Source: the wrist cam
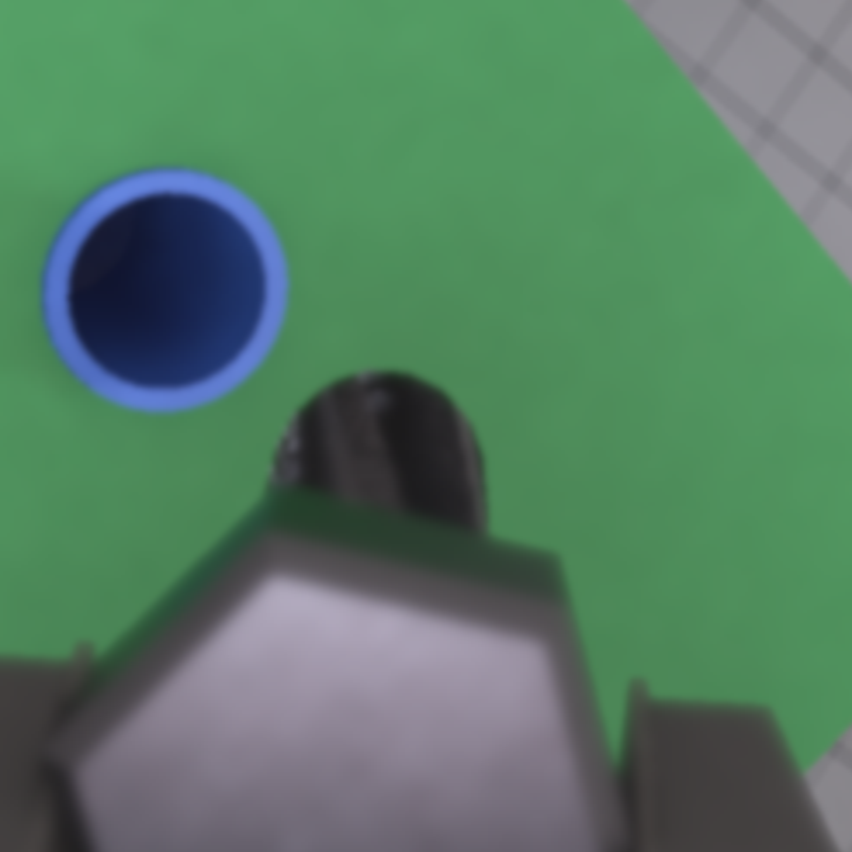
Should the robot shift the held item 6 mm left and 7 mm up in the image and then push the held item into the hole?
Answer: Not yet. Tilt the held item's tail end 18° right and 2° down in the image, pivoting on its tip. Then make that move, and push it straight in.
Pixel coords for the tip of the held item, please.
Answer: [380, 468]
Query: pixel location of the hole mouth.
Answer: [168, 291]
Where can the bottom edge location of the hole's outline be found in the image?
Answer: [171, 390]
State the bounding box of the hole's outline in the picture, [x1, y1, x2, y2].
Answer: [66, 191, 266, 389]
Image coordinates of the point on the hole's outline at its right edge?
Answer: [267, 284]
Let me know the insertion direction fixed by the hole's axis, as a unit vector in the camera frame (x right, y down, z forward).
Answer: [-0.42, -0.12, 0.90]
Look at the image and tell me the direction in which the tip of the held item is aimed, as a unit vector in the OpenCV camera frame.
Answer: [-0.11, -0.10, 0.99]
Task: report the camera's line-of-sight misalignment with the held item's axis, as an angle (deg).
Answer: 11°
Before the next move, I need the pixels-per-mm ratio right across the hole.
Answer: 15.4
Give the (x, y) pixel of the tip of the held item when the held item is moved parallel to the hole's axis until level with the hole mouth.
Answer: [257, 382]
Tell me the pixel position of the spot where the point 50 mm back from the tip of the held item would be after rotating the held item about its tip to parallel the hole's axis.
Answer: [744, 724]
